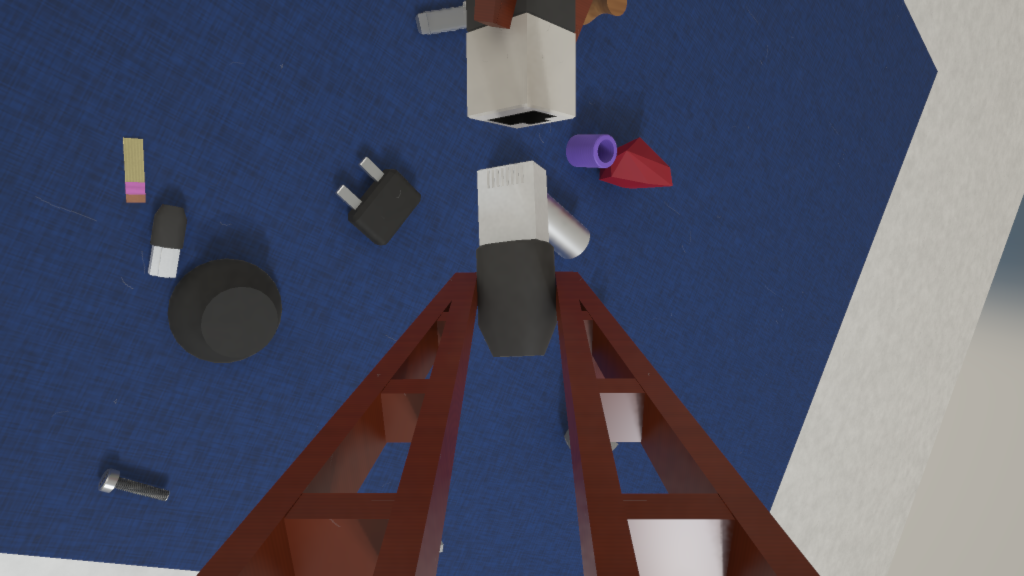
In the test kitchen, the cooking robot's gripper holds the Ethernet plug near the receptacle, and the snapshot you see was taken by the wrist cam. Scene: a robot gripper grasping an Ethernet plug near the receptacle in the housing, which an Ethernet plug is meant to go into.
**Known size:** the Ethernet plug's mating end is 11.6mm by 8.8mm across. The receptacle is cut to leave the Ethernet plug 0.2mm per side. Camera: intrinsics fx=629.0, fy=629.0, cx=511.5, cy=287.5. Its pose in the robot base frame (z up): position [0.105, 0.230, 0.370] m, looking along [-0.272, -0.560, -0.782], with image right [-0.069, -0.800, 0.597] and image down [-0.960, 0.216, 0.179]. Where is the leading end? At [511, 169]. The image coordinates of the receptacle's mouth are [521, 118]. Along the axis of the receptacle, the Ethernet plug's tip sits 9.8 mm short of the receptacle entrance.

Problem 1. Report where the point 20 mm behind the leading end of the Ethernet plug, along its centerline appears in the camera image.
[515, 272]

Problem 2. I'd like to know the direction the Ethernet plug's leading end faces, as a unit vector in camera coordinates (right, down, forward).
[-0.04, -0.99, 0.12]

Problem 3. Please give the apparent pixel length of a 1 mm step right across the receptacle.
5.2

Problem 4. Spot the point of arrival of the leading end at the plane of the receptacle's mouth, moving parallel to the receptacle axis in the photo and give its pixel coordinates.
[511, 118]

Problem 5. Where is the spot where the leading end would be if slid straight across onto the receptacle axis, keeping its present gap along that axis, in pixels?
[521, 169]

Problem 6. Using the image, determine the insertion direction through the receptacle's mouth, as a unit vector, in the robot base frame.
[0.97, -0.18, -0.14]

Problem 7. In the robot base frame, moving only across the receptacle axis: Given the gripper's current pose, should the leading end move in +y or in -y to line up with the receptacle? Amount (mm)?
-y, 2 mm

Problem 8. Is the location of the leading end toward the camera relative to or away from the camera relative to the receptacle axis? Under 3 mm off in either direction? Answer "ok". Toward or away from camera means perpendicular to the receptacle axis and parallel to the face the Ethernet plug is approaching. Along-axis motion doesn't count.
ok

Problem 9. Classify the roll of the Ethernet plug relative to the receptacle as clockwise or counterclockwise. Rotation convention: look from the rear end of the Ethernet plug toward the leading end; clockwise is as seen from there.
clockwise

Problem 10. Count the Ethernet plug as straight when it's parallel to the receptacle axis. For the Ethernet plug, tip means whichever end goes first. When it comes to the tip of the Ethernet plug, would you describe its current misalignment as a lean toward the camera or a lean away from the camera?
Away

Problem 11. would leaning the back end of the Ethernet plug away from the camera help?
yes

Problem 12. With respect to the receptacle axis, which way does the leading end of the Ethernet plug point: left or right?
left
